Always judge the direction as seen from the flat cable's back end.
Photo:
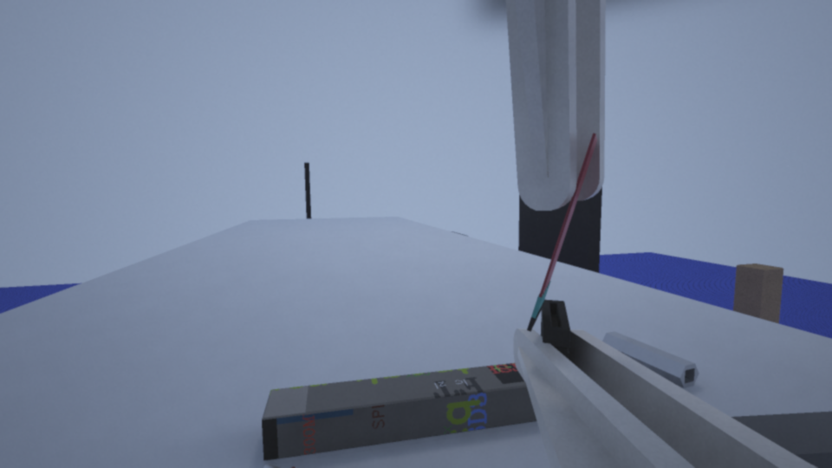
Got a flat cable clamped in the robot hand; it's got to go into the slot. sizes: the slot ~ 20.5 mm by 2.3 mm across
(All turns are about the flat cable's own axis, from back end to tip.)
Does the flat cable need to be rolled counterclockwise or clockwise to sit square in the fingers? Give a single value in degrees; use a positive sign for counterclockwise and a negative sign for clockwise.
-13.4
